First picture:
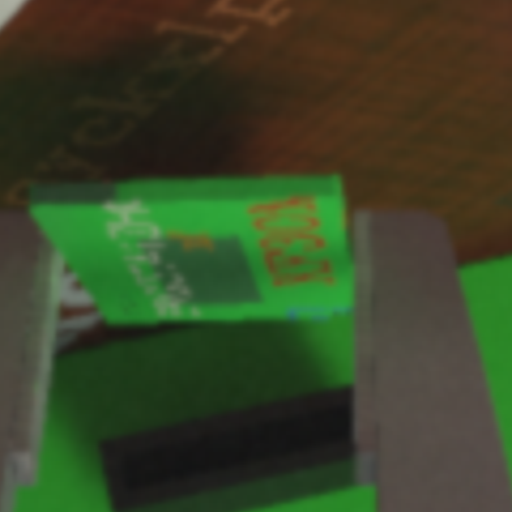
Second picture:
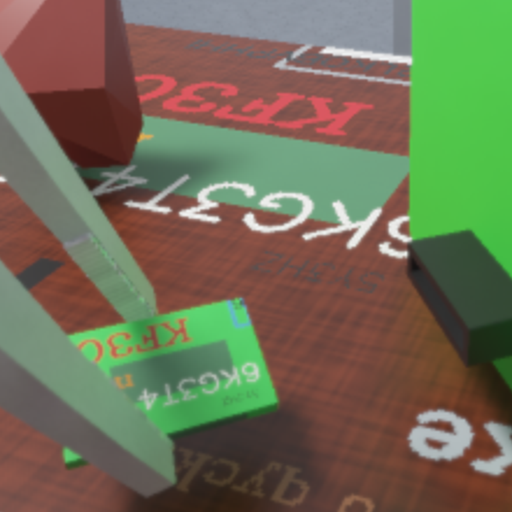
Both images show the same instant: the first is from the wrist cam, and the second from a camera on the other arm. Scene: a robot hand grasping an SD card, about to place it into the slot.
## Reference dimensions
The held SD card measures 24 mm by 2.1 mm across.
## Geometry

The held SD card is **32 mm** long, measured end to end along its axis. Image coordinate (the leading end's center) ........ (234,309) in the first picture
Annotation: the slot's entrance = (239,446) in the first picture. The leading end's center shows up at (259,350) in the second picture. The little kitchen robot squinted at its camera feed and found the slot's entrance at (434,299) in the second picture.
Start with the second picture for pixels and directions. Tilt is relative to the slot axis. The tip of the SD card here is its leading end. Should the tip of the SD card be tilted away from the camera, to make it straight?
No
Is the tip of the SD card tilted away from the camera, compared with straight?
Yes
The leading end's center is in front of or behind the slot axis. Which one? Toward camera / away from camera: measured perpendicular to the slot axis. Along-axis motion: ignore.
behind
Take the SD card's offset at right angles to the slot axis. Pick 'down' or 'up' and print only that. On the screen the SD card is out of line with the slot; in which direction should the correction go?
up
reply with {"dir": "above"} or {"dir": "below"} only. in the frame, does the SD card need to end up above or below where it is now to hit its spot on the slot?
{"dir": "above"}
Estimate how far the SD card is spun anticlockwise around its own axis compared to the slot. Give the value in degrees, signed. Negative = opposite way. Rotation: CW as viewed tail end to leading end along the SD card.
-13
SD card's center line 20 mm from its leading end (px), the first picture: (204,241)
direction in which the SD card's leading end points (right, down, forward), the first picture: [0.08, 0.34, 0.94]
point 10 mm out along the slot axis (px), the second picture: (383,310)
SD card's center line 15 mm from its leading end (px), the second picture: (170,372)
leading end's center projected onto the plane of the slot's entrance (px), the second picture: (429,311)
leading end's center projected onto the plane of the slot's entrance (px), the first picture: (250,404)
